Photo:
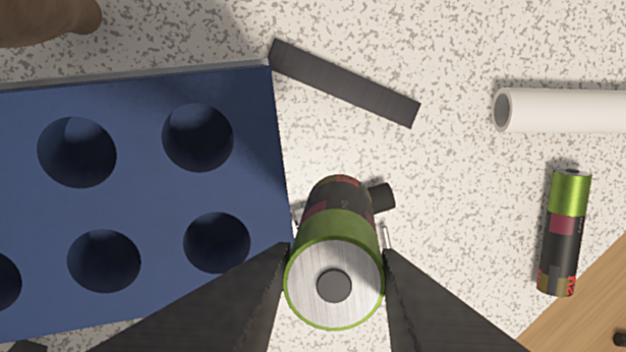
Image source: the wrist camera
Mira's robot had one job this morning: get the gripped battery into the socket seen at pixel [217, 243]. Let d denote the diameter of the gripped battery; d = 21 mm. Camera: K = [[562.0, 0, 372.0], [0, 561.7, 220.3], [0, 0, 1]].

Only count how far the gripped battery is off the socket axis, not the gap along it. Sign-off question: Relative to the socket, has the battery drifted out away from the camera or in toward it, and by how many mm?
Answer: In toward the camera, 1.5 mm

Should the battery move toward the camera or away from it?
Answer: away

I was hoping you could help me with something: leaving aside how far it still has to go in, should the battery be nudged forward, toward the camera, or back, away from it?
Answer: back

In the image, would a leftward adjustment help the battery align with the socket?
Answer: Yes

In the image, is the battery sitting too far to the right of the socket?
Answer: Yes

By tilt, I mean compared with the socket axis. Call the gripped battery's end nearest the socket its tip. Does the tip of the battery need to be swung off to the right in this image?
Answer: No.

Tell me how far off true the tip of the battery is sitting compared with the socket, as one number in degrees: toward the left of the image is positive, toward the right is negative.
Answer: -11°

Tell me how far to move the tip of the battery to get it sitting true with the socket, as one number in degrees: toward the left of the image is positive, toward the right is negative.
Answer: 11°

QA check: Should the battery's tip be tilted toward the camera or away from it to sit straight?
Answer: The tip should be tilted 5° toward the camera.

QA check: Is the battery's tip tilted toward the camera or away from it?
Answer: The tip is tilted 5° away from the camera.
